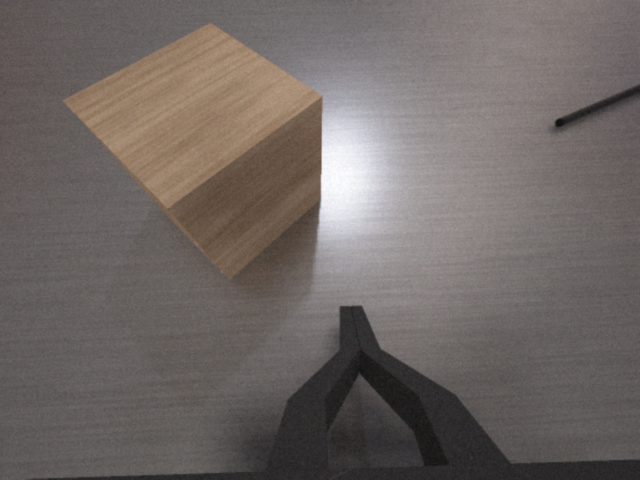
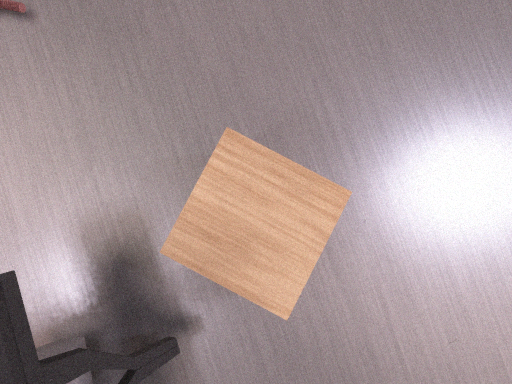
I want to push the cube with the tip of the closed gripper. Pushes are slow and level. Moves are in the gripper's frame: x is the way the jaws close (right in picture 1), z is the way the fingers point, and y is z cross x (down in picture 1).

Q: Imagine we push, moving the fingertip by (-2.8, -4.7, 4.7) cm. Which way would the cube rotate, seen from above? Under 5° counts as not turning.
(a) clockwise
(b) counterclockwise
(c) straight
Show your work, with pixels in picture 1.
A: The push goes from (350, 316) to (284, 182).
In picture 1, it goes mostly up.
The center of mass is at (220, 160). Projected to the push's height, it's at (230, 181).
The push's line passes right of the center of mass.
Pushing up, right of the center of mass, turns it counterclockwise.
Answer: b

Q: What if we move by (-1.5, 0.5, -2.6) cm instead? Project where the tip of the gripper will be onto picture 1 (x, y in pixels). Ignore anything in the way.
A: (312, 378)

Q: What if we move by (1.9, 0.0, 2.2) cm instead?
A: (386, 288)
